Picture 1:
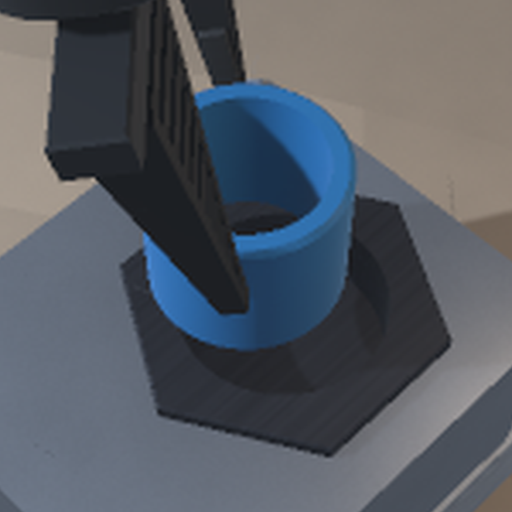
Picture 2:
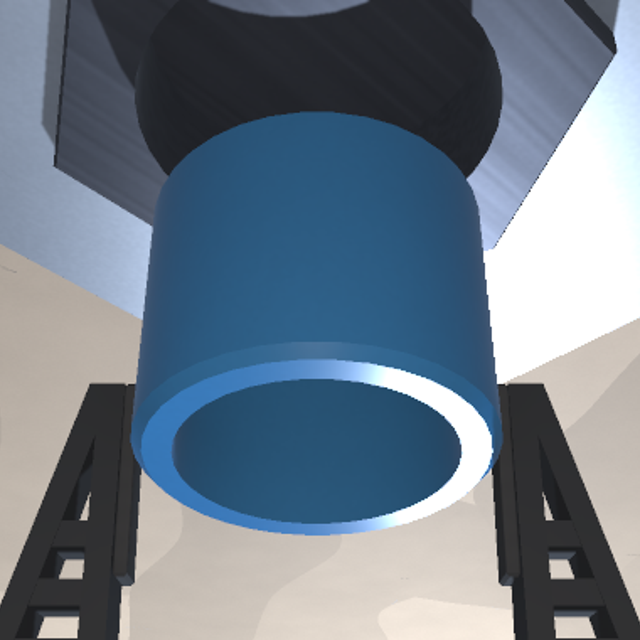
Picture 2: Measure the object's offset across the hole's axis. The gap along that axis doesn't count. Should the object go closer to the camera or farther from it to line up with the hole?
Closer
